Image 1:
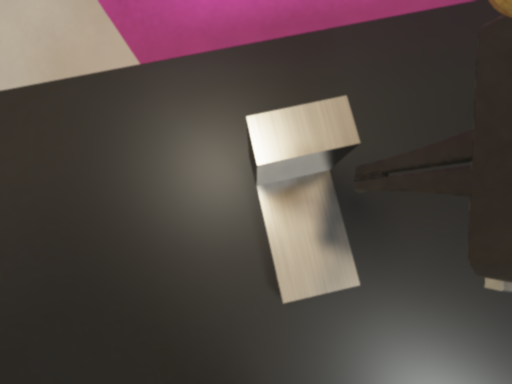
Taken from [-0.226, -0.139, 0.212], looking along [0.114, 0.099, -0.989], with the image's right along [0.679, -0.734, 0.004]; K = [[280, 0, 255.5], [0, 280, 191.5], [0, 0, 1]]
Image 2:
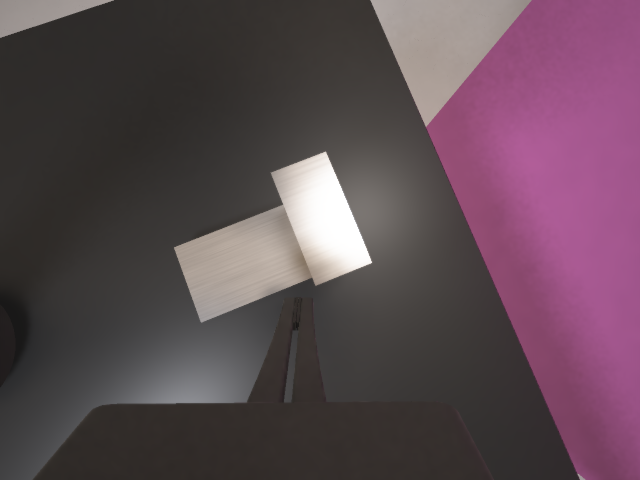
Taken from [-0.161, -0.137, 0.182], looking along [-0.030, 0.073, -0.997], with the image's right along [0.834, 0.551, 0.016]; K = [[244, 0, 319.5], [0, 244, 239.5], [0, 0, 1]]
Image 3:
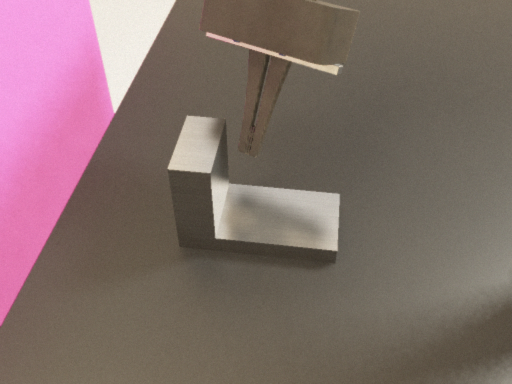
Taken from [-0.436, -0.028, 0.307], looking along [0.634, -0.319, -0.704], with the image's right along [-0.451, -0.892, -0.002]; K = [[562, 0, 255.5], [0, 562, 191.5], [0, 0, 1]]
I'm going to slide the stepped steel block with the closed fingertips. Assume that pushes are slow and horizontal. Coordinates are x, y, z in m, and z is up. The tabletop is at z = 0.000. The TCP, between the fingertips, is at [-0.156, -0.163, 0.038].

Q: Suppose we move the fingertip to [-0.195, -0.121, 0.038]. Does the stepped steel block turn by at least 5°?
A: No
